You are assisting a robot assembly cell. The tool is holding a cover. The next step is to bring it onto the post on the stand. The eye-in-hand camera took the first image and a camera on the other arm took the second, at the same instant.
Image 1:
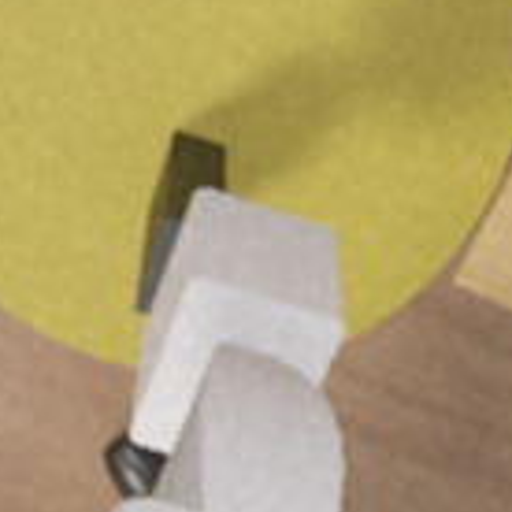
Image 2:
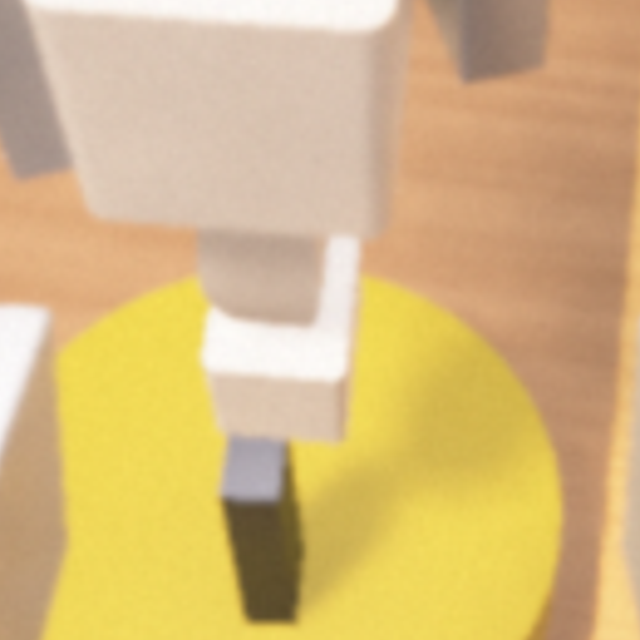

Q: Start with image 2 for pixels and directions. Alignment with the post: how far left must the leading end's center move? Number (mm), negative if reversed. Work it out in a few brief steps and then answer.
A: Leading end at (290, 363), post at (253, 455)
Gap along the axis ≈ 11.6 mm
Pushed straight on, it lands at (297, 420)
Its miss has a component of 48.9 px right
Scale that way ≈ 8.8 px/mm
Offset = 48.9 / 8.8 = 5.6 mm
Answer: +5.6
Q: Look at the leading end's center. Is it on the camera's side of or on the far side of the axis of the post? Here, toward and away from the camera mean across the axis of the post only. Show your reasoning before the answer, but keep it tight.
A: Image 2: leading end at (290, 363), post at (253, 455)
Image 1: leading end at (236, 287), post at (179, 275)
Let g be the gap along the axis, d the offset away from image 2's camera, and s the offset to the right in image 2
s ≈ 5.6 mm
In image 2 it looks 9.1 mm out along the axis: 0.52 g + 0.85 d - 0.02 s = 9.1
In image 1 it looks 0.7 mm out along the axis: 0.37 g - 0.93 d = 0.7
Solving: g = 11.5 mm, d = 3.8 mm
Answer: far side
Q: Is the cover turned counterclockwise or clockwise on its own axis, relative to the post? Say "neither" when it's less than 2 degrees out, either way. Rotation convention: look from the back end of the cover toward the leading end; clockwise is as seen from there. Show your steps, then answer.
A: Across its leading end, its midline runs from (227, 358) to (354, 368)
Matched to the post, that would run from (227, 359) to (354, 367)
So it's rolled about 1° clockwise
Answer: neither
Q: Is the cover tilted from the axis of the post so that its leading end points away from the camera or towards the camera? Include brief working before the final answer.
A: If it were straight, the cover would be seen about 34° from end-on
It's seen about 26° from end-on
Its back end leans 34 - 26 = 8° towards the camera, so its leading end points away from the camera
Answer: away
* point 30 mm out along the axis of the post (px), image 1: (169, 404)
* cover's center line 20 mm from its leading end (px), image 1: (234, 407)
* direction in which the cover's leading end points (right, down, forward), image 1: [0.00, -0.62, 0.78]
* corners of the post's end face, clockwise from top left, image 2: (230, 413), (287, 416), (277, 499), (218, 496)
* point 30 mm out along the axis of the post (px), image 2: (227, 298)
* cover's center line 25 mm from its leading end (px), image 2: (278, 250)
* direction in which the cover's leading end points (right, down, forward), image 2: [0.02, 0.49, 0.87]
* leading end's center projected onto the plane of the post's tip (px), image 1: (236, 244)
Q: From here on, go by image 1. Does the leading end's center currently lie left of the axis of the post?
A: no
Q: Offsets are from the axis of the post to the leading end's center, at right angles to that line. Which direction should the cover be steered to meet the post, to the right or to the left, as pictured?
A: It should be steered to the left.
